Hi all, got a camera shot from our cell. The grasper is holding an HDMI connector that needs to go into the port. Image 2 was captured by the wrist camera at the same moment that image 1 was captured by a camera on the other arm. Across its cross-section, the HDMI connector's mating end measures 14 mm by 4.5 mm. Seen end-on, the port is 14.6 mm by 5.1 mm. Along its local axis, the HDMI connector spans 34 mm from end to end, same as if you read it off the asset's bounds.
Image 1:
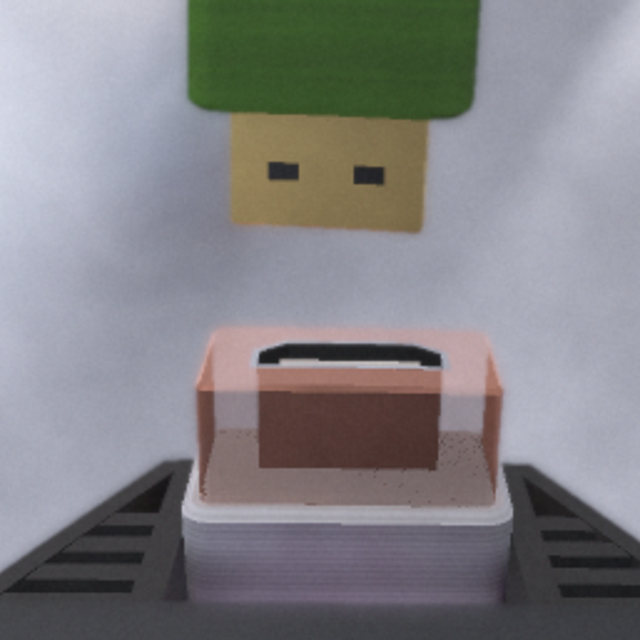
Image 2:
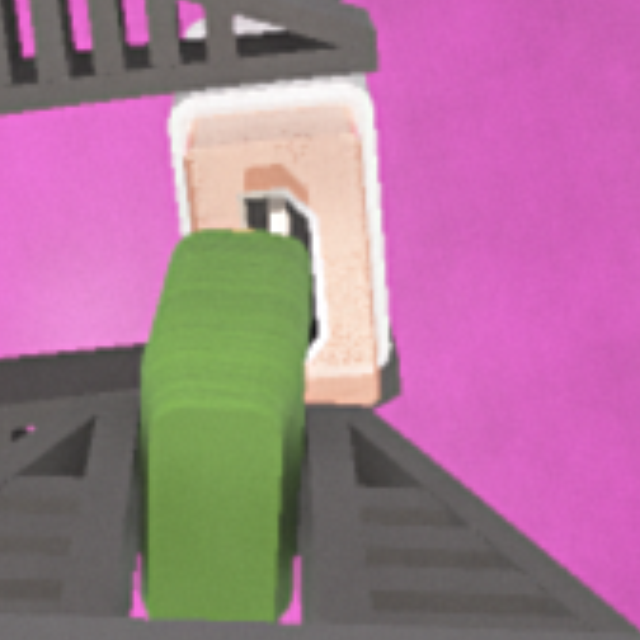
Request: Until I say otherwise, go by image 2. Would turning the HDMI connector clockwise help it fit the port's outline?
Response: No.
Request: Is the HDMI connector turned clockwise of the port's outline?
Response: Yes.
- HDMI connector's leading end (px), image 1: [330, 220]
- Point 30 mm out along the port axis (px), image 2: [291, 435]
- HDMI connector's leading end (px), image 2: [243, 317]
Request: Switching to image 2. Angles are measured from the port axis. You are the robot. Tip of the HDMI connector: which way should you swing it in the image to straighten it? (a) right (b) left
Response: b
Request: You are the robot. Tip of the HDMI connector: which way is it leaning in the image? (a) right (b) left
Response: a
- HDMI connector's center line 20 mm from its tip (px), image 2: [227, 428]
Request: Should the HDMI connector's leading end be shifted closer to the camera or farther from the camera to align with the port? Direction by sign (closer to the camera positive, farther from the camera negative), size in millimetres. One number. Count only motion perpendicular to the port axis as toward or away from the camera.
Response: -1.5
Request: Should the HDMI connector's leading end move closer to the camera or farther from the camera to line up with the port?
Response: Farther
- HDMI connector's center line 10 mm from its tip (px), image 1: [333, 89]
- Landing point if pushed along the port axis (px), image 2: [244, 264]
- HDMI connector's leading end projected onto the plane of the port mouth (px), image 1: [327, 367]
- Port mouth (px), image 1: [350, 354]
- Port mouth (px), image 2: [284, 281]
